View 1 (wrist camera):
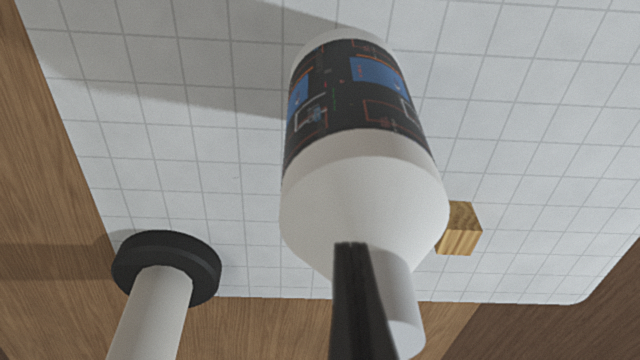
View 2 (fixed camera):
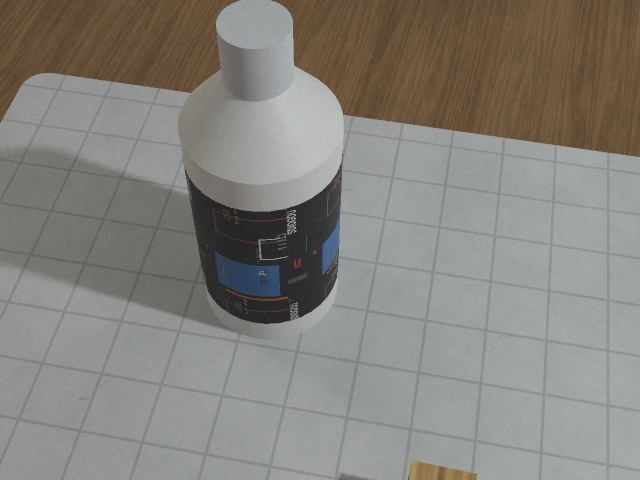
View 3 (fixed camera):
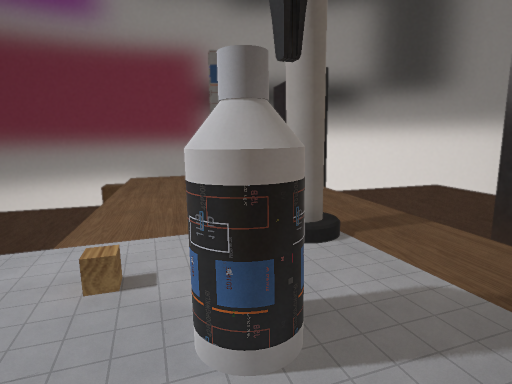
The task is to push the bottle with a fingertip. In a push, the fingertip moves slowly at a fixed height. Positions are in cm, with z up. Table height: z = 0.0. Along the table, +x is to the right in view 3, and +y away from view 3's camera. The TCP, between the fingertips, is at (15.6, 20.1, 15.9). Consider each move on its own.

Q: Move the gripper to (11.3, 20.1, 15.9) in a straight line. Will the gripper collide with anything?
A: No

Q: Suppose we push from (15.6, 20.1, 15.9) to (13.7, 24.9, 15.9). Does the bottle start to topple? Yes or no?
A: Yes
